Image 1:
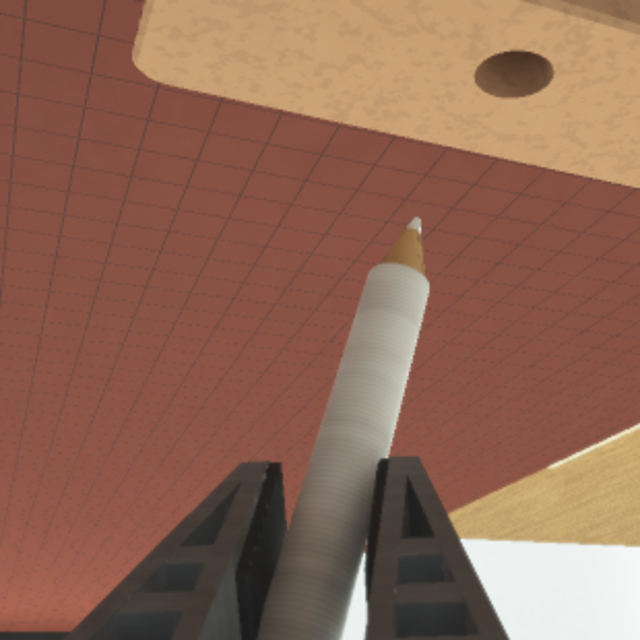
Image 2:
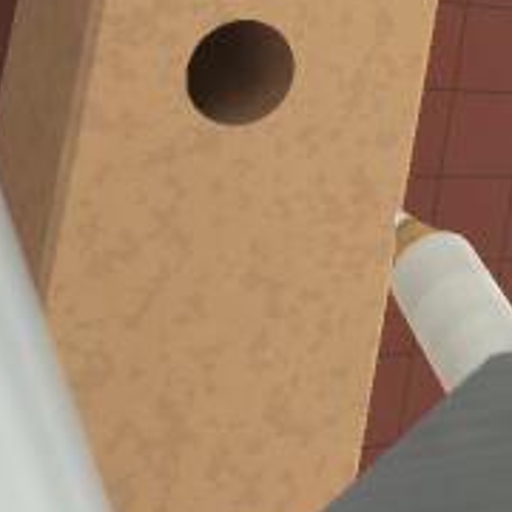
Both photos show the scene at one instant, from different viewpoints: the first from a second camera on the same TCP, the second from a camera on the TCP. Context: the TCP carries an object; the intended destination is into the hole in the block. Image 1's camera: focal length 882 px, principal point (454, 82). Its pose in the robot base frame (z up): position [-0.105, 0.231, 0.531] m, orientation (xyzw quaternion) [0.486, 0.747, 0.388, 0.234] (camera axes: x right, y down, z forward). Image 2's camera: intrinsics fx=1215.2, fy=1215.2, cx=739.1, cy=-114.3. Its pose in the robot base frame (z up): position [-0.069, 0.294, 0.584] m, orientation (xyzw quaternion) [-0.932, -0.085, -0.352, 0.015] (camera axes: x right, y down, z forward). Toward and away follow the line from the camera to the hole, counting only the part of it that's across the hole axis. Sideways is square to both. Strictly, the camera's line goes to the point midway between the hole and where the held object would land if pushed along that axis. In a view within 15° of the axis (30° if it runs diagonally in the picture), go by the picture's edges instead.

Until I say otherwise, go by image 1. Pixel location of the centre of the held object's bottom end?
(416, 218)
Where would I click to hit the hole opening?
(514, 75)
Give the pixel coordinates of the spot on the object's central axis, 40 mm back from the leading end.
(320, 560)
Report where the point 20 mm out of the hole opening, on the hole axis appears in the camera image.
(525, 211)
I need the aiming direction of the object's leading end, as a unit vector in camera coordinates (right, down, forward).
[0.19, -0.67, 0.72]
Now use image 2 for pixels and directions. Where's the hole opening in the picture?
(241, 72)
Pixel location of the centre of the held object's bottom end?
(398, 214)
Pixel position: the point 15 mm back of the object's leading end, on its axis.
(454, 306)
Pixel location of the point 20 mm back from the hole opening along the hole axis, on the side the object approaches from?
(323, 106)
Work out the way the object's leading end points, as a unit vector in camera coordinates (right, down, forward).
[-0.53, -0.29, 0.80]
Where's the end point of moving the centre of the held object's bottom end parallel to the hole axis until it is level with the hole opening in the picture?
(320, 173)
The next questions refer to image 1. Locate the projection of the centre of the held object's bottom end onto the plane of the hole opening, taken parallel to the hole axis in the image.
(416, 98)
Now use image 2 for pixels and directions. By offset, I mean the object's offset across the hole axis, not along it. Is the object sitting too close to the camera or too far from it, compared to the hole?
Too far
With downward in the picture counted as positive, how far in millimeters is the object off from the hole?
+5.5 mm
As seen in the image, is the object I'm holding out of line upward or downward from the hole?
downward
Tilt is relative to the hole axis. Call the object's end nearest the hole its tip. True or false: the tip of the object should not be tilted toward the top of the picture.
True
